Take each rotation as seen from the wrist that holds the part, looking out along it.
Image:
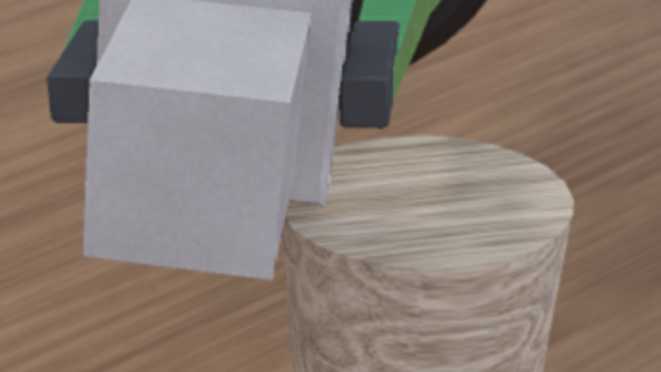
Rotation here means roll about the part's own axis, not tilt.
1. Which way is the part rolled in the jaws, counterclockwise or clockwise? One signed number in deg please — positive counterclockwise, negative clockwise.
7
